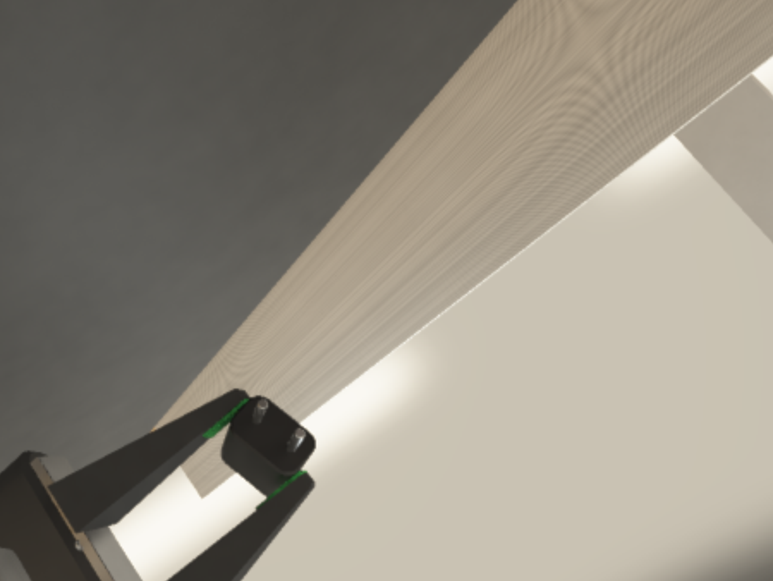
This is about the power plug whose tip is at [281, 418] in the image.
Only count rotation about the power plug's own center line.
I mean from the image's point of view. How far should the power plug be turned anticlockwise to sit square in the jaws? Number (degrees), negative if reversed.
-15
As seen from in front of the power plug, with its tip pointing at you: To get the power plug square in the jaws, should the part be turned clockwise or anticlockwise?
Clockwise
